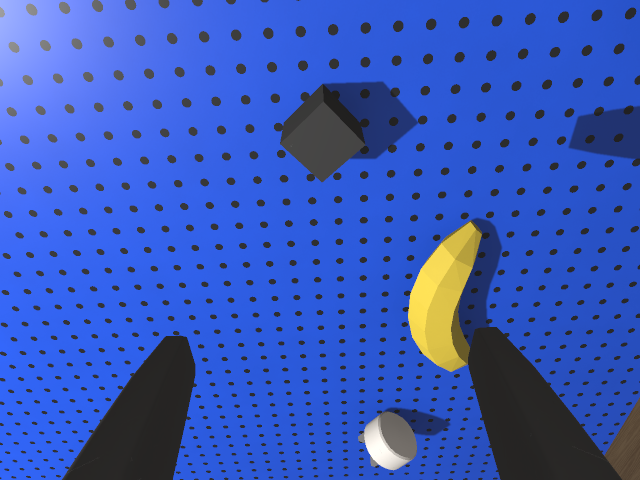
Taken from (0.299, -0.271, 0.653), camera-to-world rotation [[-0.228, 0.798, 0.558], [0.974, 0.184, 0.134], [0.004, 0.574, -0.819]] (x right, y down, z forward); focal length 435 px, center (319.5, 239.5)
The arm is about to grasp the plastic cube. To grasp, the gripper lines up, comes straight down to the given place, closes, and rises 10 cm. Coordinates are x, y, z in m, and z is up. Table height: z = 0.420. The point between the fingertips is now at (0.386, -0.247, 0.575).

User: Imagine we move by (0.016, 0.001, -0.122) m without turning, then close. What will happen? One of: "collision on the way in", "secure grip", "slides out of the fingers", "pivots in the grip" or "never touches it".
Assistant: never touches it

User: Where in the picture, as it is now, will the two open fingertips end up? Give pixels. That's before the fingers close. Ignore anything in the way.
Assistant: (247, 187) and (391, 182)
